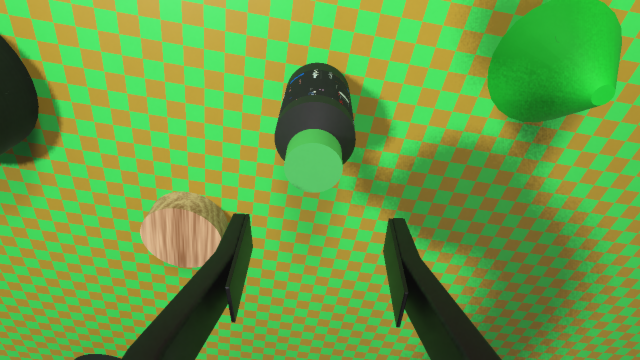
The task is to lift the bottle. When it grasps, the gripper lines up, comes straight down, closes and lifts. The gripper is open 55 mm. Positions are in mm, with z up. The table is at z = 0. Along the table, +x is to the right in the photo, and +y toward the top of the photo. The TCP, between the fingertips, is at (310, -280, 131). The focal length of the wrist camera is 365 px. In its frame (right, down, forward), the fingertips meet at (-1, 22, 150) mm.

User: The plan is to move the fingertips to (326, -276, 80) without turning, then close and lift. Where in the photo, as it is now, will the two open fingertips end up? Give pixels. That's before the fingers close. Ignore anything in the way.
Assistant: (296, 159) and (402, 163)

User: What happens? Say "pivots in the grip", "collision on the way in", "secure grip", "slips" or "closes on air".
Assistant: collision on the way in

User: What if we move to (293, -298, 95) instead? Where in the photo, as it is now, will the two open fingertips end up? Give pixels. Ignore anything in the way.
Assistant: (234, 209) and (340, 213)

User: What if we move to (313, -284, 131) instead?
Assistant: (257, 239) and (389, 242)

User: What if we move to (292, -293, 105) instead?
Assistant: (225, 215) and (337, 219)

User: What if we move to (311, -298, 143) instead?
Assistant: (252, 285) and (386, 289)

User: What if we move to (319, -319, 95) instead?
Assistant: (286, 241) and (386, 244)

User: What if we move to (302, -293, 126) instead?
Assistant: (237, 245) and (361, 249)

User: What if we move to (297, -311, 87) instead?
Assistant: (246, 219) and (344, 222)

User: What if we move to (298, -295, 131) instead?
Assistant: (226, 257) and (352, 260)
